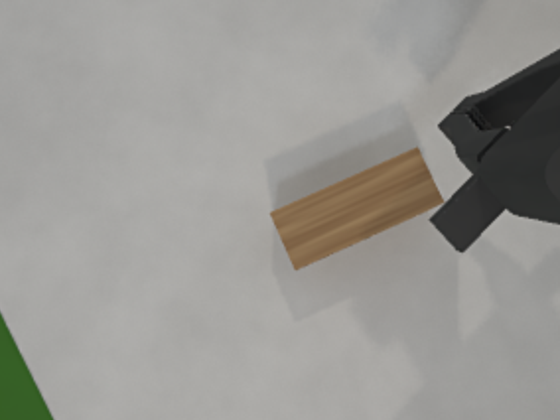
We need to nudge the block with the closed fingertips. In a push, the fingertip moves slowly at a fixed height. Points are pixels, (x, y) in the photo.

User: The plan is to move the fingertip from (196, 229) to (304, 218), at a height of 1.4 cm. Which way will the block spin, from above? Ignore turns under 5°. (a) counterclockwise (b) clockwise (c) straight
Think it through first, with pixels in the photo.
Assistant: In the photo, it goes mostly right.
The center of mass is at (353, 212).
The push's line passes through the center of mass.
Pushing right, through the center of mass, slides it with almost no turn.
Answer: c
